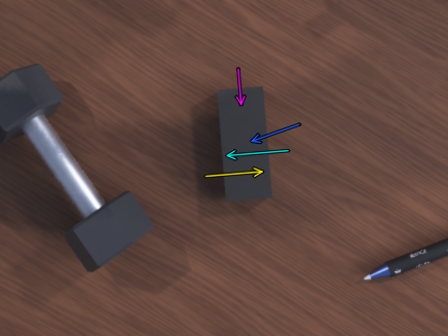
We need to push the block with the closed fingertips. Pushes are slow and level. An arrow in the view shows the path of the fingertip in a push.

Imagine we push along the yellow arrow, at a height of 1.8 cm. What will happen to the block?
It slides, and turns counterclockwise by about 45° (seen from above).
